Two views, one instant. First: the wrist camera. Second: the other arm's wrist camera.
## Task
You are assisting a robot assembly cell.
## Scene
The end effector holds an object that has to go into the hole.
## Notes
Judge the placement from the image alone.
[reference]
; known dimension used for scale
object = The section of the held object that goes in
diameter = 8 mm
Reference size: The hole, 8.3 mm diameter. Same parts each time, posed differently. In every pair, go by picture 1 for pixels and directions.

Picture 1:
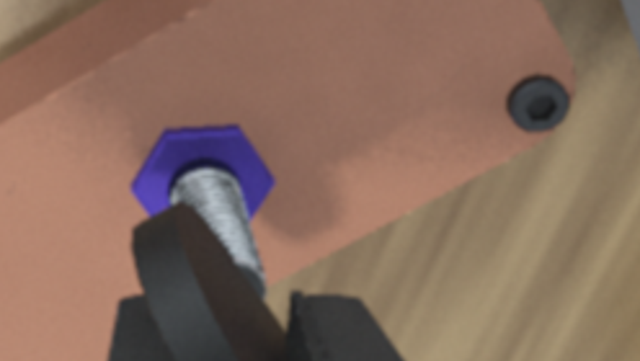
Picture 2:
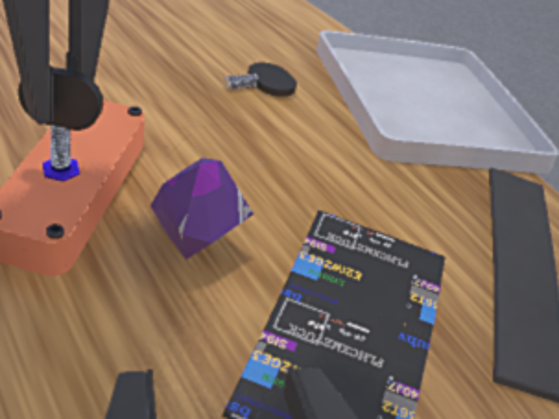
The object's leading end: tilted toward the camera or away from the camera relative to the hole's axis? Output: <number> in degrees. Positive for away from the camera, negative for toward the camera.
0
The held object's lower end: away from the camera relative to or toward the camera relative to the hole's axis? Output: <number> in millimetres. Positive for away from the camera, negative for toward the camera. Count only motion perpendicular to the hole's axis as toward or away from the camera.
0.0
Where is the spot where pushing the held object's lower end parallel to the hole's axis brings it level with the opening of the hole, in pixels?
(203, 189)
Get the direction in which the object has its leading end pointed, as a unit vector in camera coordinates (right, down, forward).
[0.00, -0.42, 0.91]

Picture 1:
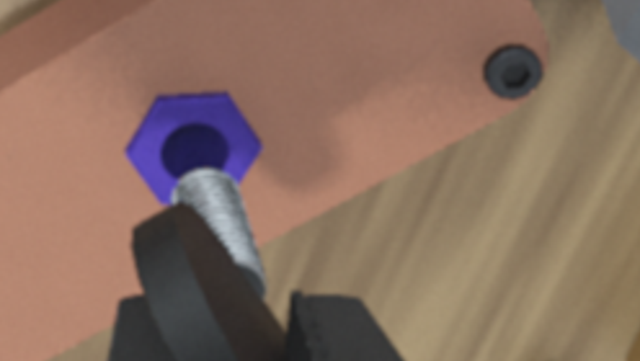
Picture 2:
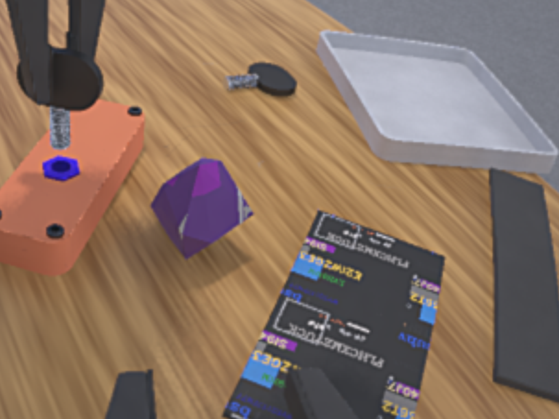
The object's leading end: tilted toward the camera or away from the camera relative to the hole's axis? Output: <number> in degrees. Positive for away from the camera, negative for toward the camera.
0
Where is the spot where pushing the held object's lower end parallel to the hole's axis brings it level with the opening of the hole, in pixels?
(195, 153)
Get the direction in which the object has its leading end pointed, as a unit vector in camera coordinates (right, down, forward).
[0.00, -0.42, 0.91]
